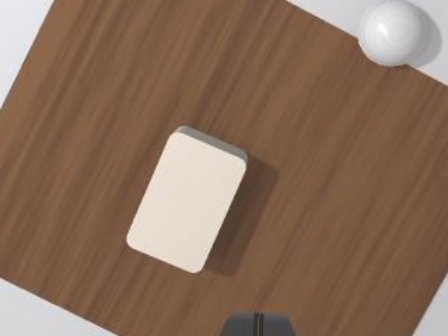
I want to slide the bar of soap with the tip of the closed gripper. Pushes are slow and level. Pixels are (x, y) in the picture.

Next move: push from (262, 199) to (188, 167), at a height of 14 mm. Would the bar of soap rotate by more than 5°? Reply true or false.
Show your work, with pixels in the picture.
In the picture, it goes mostly left.
The center of mass is at (188, 197).
The push's line passes above the center of mass.
Pushing left, above the center of mass, turns it counterclockwise.
Answer: true
